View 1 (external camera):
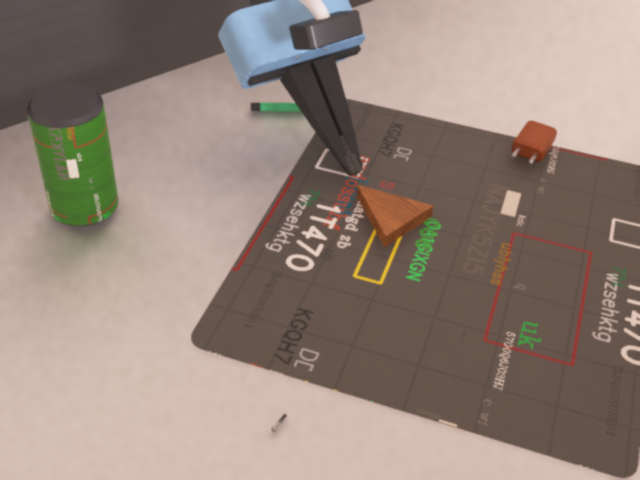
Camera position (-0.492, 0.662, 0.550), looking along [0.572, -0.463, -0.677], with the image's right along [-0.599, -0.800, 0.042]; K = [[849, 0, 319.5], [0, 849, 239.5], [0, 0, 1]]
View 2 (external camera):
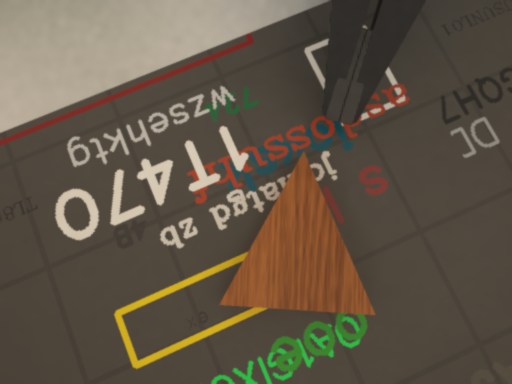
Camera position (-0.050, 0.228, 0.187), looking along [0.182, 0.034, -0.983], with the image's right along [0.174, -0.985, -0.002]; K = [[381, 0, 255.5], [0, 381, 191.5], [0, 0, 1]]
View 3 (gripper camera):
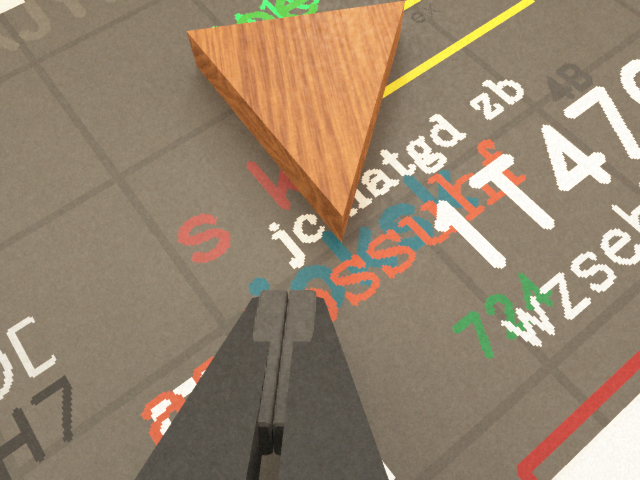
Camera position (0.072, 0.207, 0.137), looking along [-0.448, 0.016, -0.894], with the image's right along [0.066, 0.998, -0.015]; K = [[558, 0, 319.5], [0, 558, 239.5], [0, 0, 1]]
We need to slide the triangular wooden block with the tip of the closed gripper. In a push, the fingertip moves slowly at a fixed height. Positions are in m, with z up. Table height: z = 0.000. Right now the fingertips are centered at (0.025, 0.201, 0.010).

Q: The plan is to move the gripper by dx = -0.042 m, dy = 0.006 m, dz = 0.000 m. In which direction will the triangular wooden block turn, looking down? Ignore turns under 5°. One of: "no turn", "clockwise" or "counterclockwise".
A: counterclockwise
